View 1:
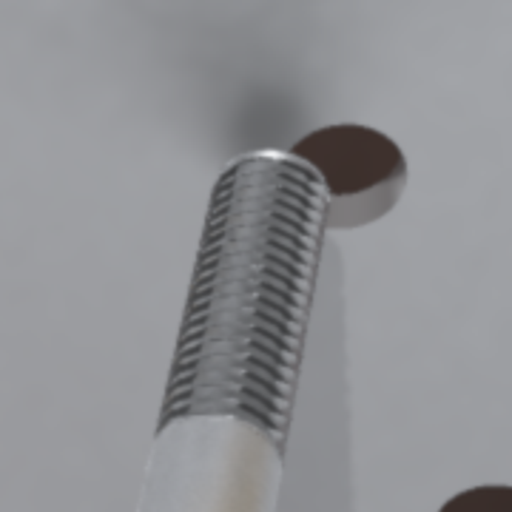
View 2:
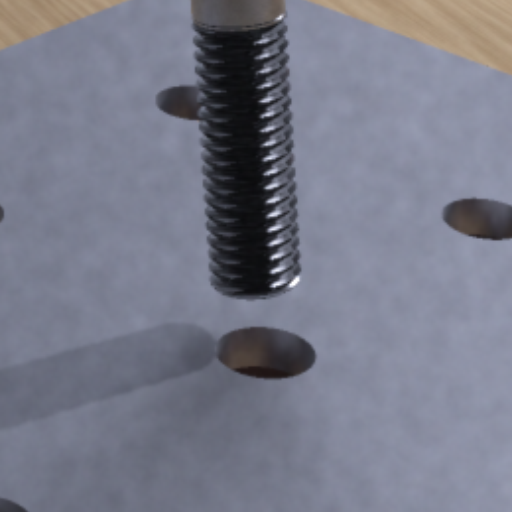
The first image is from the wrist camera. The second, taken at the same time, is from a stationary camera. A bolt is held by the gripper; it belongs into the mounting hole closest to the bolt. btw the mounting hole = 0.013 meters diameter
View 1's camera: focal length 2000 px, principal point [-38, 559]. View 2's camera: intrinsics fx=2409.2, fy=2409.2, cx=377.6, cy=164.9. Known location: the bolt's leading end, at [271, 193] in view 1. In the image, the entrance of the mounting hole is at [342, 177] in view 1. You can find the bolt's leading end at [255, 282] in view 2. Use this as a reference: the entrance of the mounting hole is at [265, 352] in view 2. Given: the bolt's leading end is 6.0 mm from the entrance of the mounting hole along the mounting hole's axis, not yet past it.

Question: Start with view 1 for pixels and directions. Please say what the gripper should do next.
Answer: Tilt the bolt's rear end 8° right and 4° closer to the camera, pivoting on its leading end. Move the bolt 7.1 mm right and 2.9 mm farther from the camera. Then push it straight in.
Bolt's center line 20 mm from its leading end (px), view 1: [242, 333]
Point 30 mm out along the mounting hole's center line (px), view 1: [353, 369]
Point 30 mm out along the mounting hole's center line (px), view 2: [287, 140]
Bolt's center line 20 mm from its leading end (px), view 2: [246, 137]
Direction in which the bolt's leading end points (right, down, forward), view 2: [0.04, 0.93, 0.37]
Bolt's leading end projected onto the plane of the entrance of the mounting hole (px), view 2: [251, 322]
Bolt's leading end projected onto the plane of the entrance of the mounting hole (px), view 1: [271, 158]

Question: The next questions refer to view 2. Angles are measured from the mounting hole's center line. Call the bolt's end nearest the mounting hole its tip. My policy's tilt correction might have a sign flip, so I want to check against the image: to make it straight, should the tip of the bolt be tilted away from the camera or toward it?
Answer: The tip should be tilted away from the camera.

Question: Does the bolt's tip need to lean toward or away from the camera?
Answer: It needs to lean away from the camera.
